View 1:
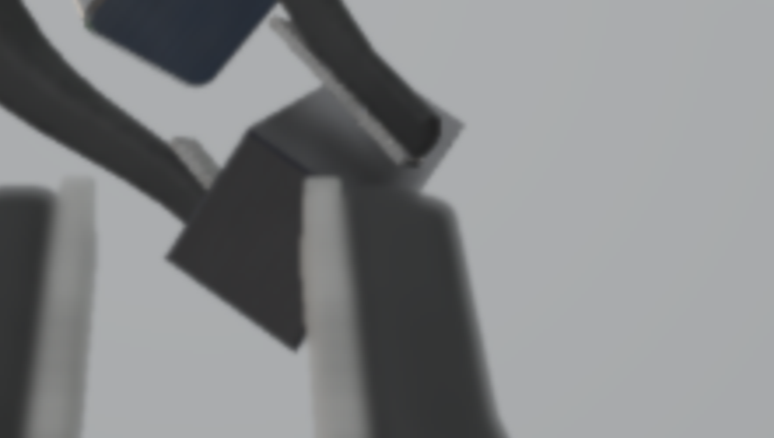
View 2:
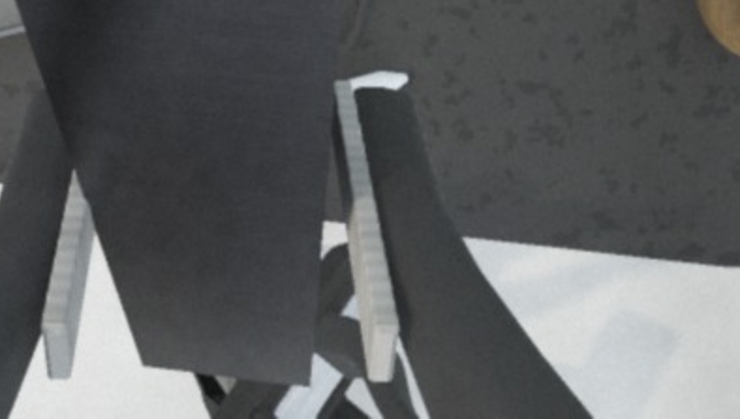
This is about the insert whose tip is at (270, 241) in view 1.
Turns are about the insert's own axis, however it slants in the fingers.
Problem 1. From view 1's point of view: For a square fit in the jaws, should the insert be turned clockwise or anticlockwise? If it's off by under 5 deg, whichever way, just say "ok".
clockwise
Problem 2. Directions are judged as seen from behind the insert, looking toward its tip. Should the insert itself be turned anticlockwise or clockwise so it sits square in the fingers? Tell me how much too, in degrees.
anticlockwise, 7 deg
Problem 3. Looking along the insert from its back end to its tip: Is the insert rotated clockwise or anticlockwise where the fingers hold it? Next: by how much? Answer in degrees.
clockwise, 7 deg
